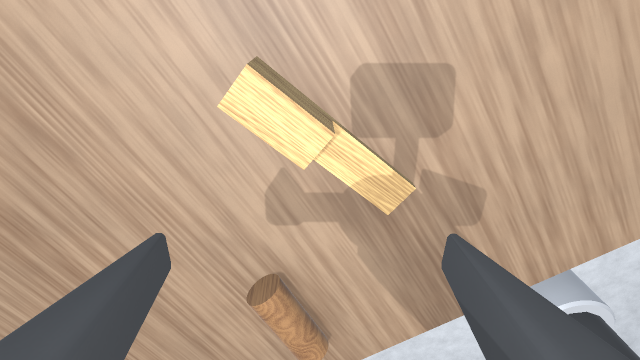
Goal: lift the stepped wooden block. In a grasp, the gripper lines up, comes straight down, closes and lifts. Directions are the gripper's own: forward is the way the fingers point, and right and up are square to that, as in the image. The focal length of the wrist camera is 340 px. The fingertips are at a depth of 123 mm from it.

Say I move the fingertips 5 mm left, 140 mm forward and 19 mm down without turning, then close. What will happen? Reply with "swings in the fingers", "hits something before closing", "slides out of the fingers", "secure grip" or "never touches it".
slides out of the fingers

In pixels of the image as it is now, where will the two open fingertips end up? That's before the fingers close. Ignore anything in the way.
[235, 154] and [368, 155]

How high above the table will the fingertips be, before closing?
22 mm

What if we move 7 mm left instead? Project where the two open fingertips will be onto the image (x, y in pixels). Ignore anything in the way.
[148, 250] and [425, 250]

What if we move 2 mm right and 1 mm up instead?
[173, 248] and [450, 248]

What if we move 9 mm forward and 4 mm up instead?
[175, 226] and [438, 227]

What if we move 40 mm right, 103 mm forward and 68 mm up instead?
[291, 33] and [470, 37]
